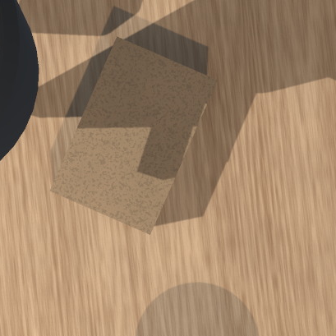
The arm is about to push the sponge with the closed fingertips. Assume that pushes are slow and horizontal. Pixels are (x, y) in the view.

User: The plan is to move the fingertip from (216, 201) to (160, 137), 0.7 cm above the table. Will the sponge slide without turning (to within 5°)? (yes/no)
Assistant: no
